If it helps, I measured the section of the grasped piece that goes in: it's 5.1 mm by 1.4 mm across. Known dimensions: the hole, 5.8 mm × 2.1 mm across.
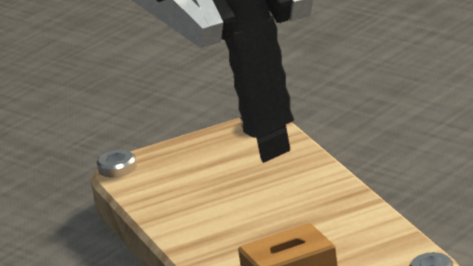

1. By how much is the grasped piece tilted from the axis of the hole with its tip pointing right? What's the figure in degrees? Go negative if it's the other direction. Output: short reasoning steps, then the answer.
Tip at [274, 155]
20 mm back along its center line: [251, 36]
If it were straight, that would be at [258, 34]
The difference has a component of 7.3 px left
At about 6.9 px/mm, that's 7.3 / 6.9 = 1.1 mm
Its tail end leans asin(1.1 / 20) = 3° that way, so its tip points right
=> 3
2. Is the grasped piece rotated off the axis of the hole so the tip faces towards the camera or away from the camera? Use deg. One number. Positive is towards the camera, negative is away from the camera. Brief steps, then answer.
If it were straight, the grasped piece would be seen about 63° from end-on
It's seen about 62° from end-on
Its tail end leans 63 - 62 = 1° towards the camera, so its tip points away from the camera
=> -1
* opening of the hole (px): [286, 245]
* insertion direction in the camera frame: [0.09, 0.88, 0.47]
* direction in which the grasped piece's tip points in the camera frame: [0.14, 0.86, 0.49]
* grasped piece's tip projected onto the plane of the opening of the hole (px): [286, 245]
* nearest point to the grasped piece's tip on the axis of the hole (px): [274, 155]
